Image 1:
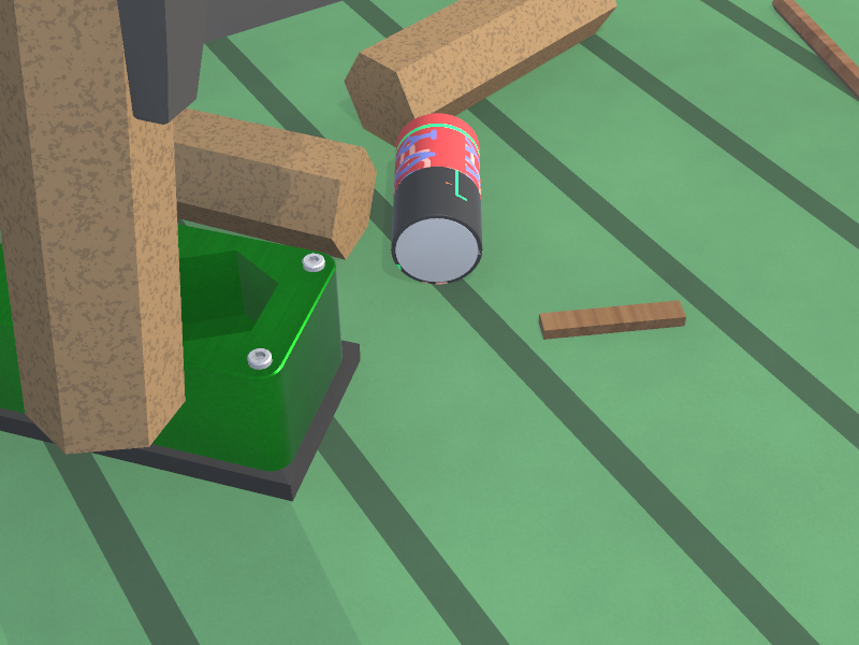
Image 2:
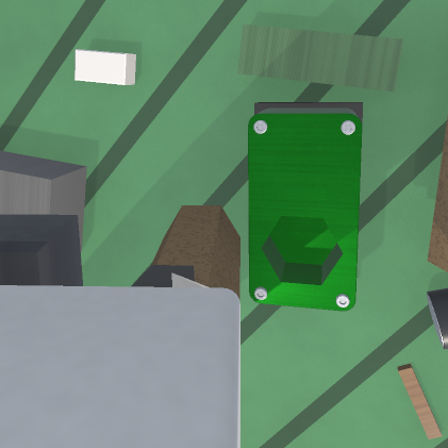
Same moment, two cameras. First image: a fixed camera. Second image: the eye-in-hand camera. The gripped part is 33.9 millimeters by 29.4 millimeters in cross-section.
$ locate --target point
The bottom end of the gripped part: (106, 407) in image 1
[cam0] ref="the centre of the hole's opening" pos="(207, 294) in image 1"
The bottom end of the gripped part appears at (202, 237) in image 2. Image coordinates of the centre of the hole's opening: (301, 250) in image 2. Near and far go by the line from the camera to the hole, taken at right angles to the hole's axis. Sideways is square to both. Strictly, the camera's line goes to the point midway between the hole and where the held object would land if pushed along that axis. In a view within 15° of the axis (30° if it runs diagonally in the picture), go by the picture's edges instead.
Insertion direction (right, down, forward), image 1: [0.00, 0.73, 0.69]
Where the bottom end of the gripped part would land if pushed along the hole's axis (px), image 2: (204, 234)
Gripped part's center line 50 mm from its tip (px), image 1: (88, 206)
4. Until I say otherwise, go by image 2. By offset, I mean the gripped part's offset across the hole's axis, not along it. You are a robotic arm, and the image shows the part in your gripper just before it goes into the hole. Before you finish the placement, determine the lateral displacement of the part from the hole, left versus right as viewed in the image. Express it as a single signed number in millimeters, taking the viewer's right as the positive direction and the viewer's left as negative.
-41.3 mm
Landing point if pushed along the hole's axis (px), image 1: (108, 417)
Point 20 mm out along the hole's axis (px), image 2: (298, 269)
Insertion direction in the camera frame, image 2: [0.22, -0.17, 0.96]
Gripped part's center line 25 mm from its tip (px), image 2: (196, 261)
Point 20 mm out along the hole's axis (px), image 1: (196, 230)
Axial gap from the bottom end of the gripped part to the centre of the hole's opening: 3.2 mm
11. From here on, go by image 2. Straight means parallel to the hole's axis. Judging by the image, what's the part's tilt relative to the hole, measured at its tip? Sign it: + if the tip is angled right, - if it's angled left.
-10°
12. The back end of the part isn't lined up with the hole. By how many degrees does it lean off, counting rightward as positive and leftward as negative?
+10°
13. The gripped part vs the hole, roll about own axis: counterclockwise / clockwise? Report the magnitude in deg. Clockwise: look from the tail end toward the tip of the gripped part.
Clockwise, 1°
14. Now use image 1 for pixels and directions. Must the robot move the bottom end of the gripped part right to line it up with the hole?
Yes
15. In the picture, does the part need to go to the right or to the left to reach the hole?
It needs to go to the right.
